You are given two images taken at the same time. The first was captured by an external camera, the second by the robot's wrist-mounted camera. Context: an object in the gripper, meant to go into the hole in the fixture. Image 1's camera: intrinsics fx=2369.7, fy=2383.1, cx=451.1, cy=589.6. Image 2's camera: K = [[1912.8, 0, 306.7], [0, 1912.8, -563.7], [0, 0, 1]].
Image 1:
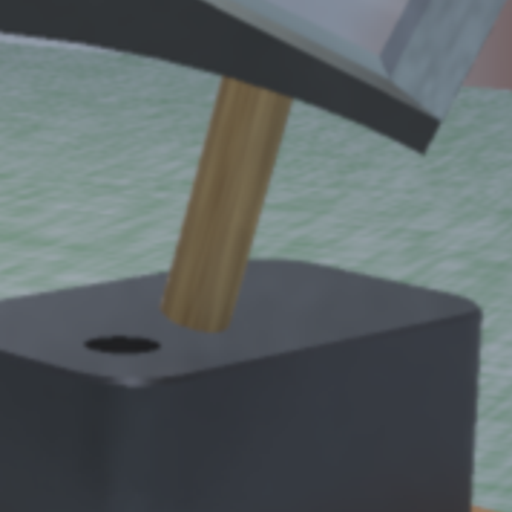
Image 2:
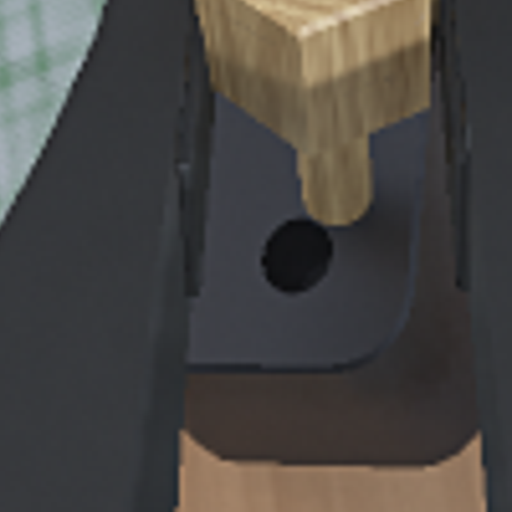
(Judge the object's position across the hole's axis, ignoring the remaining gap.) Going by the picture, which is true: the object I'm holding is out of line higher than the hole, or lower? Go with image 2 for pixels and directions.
higher
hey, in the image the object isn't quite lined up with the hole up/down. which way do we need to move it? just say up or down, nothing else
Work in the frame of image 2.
down
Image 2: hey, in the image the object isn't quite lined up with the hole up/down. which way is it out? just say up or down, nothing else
up
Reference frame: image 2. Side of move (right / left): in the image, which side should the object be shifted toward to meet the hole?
Left
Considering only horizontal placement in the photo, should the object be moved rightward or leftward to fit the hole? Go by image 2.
It should be moved leftward.
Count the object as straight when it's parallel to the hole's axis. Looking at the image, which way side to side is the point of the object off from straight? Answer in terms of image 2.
Left
